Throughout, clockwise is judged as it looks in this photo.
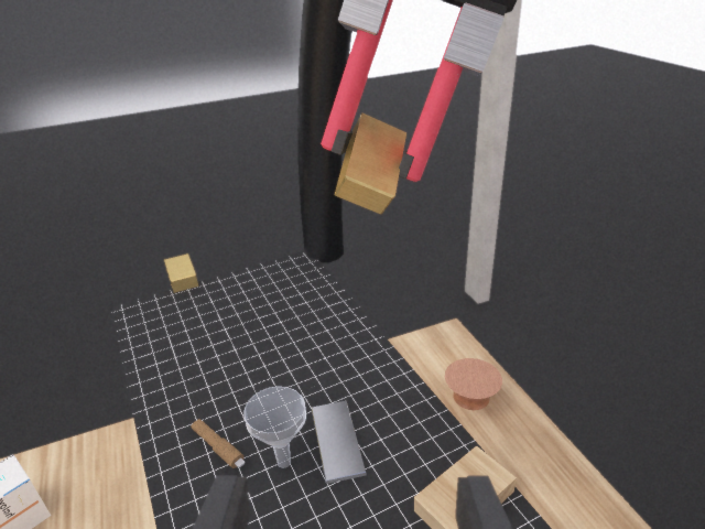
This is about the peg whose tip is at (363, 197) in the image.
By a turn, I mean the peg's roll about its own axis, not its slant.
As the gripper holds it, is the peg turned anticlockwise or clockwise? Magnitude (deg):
12 degrees clockwise

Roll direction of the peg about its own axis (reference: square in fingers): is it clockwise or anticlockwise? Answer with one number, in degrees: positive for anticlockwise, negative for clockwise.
-12
